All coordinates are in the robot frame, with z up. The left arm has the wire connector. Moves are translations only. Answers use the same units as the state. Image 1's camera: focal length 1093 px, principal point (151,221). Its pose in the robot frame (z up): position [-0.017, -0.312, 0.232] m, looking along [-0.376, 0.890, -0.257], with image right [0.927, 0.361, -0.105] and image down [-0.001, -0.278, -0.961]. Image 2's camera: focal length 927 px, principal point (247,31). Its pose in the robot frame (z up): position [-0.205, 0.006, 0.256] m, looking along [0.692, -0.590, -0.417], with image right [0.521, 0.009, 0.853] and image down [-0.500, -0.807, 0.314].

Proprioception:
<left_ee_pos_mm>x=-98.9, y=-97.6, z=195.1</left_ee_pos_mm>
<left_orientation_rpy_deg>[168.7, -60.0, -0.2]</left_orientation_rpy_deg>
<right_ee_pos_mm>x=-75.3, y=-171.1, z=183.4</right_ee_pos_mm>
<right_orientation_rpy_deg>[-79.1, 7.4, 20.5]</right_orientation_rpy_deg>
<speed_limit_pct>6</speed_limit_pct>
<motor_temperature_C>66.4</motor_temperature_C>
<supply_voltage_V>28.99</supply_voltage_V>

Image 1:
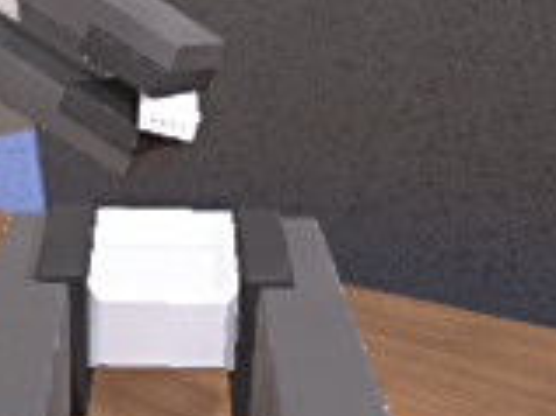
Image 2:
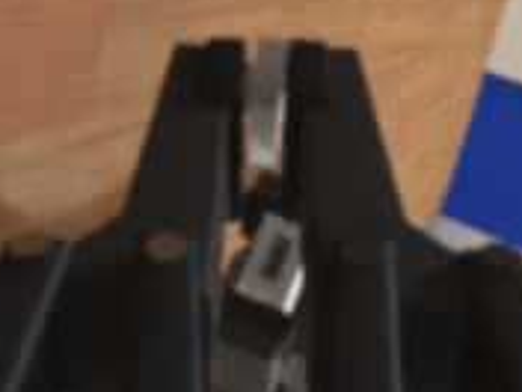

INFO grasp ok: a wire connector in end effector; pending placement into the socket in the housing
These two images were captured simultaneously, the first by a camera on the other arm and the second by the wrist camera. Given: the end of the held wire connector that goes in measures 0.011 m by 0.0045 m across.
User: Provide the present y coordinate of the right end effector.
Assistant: -171.1
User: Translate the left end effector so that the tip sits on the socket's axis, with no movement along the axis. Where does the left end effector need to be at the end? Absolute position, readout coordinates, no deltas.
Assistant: x=-98.6, y=-98.3, z=198.9
